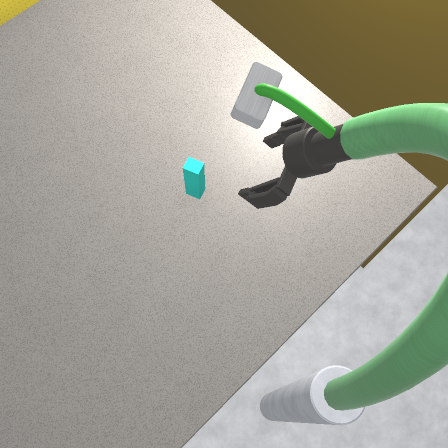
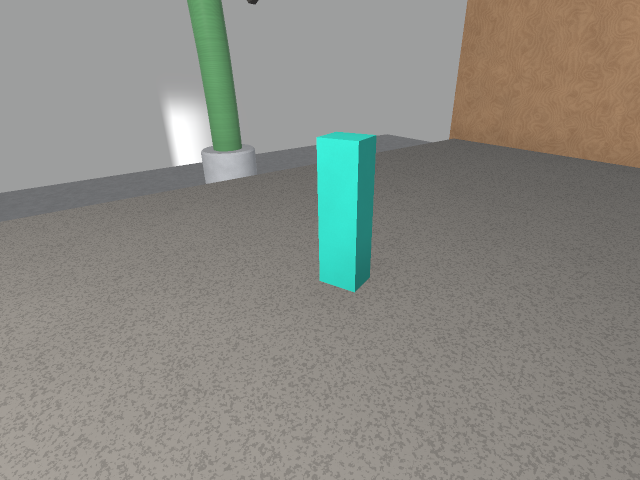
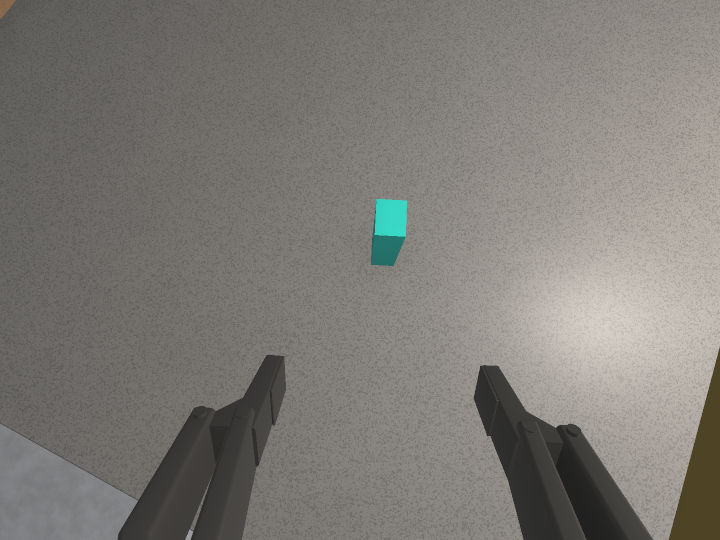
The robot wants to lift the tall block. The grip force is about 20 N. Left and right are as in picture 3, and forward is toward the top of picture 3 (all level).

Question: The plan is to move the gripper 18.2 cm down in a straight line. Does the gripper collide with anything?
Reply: No
